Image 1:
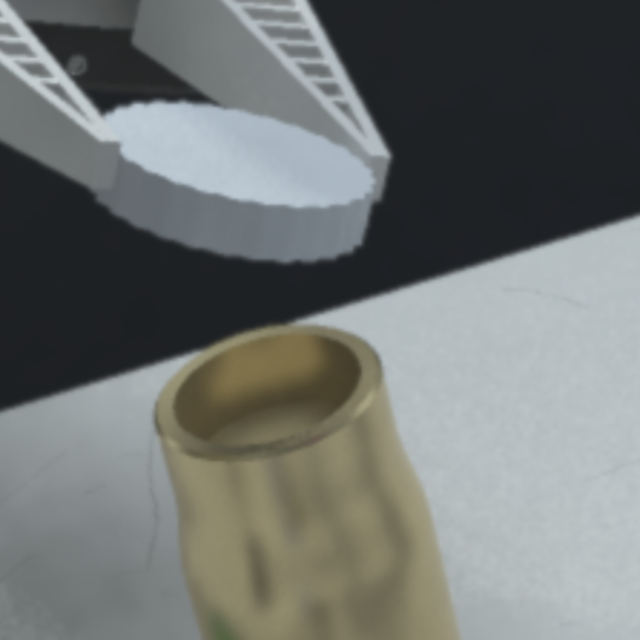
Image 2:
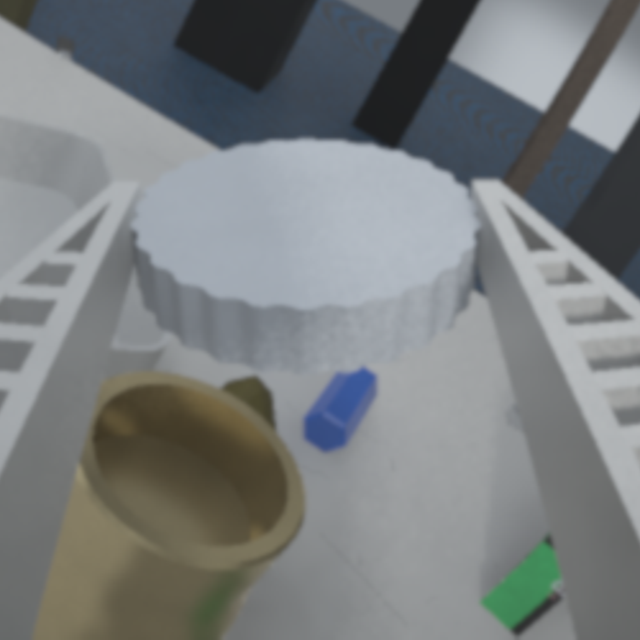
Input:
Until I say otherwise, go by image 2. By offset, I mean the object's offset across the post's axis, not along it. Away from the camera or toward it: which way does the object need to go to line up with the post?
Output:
toward
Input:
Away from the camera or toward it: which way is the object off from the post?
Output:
away
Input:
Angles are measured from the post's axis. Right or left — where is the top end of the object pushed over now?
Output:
It is pushed over to the left.
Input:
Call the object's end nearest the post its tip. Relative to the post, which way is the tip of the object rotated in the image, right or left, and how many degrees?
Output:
Right, 25.7 degrees
